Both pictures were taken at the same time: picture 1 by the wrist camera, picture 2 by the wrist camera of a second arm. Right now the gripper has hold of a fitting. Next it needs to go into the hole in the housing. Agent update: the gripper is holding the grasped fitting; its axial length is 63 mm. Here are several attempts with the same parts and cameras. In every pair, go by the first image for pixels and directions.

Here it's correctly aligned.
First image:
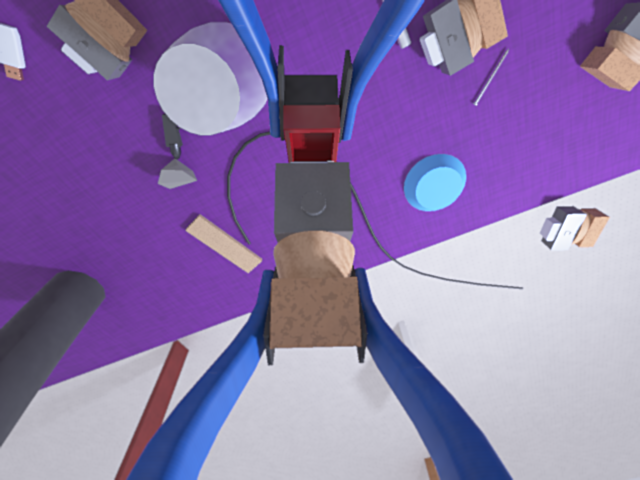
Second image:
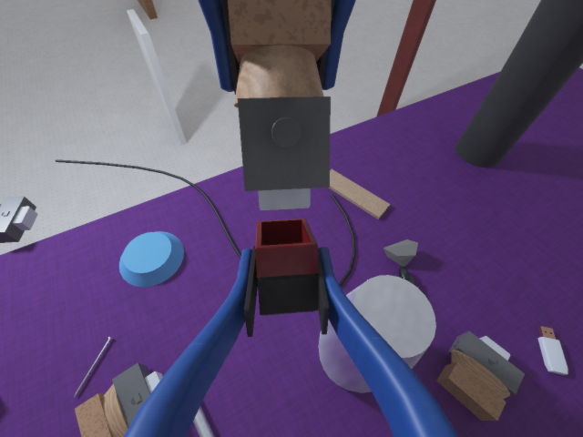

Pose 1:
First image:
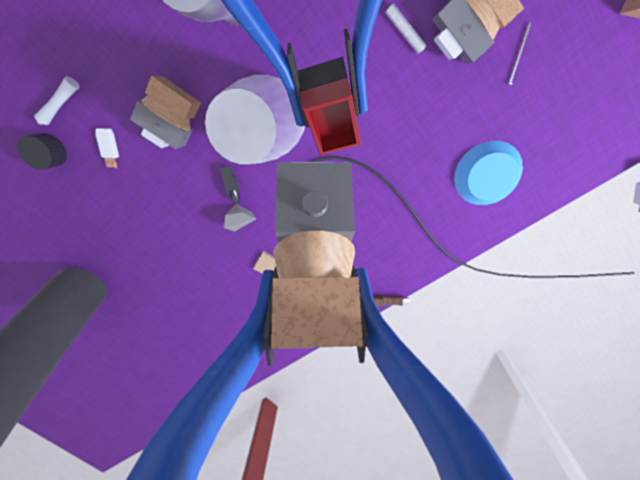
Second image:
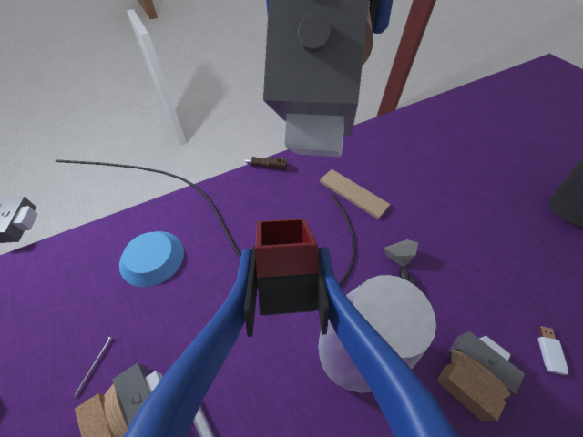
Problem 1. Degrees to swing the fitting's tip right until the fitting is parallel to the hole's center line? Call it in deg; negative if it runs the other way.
-5.6
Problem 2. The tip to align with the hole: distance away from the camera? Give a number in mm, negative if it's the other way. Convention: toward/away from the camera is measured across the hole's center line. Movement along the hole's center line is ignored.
3.7
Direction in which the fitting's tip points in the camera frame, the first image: [-0.02, -0.95, 0.32]

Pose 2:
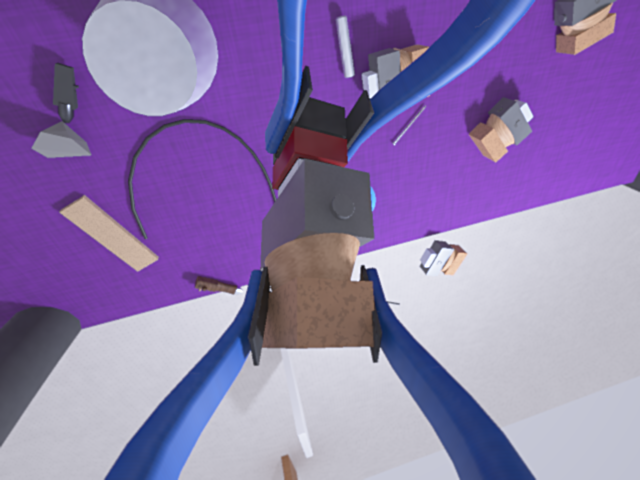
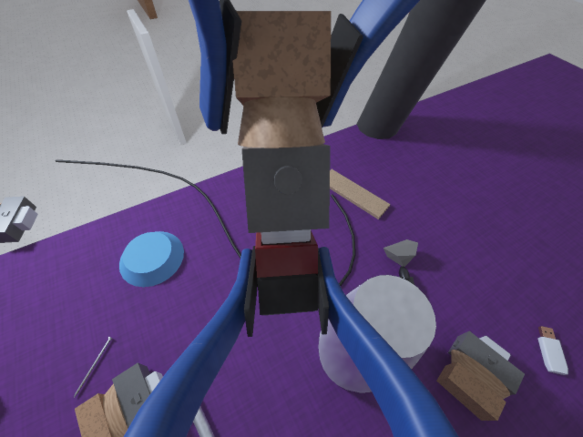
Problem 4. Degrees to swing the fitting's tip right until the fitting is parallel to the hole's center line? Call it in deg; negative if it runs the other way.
0.0
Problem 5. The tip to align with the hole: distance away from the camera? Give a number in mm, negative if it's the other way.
0.0
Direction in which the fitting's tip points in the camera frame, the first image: [-0.02, -0.95, 0.31]

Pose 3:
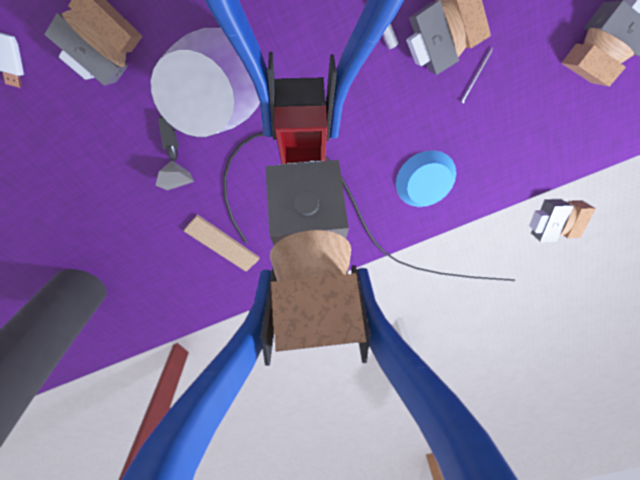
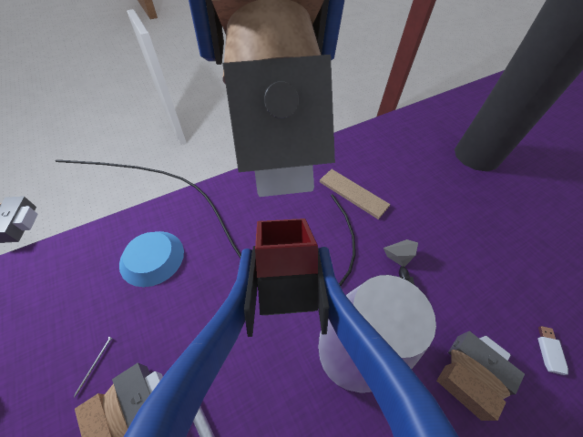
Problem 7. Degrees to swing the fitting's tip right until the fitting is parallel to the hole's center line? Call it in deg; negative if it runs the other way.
3.4
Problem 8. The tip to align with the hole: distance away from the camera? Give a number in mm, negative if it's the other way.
8.0
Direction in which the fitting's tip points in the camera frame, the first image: [-0.11, -0.94, 0.32]

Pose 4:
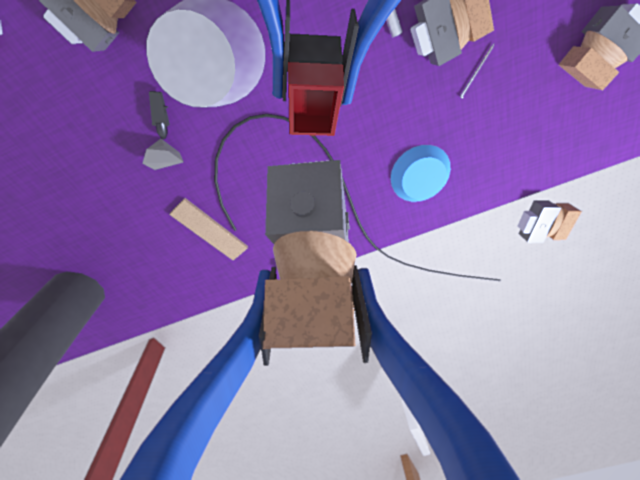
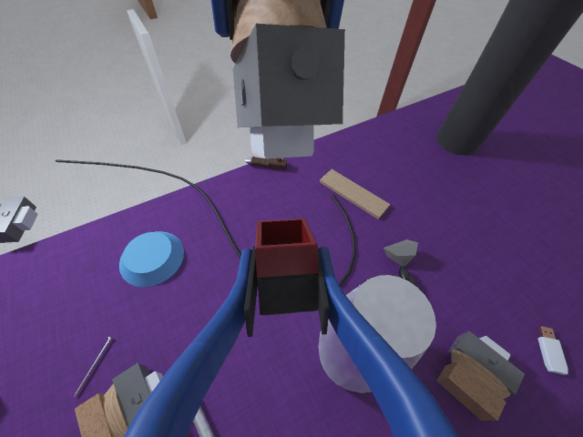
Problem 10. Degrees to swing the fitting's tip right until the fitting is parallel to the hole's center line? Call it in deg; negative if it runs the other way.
0.0
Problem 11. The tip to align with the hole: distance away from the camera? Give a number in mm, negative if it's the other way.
-3.9
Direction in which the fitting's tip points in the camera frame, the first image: [-0.02, -0.95, 0.32]
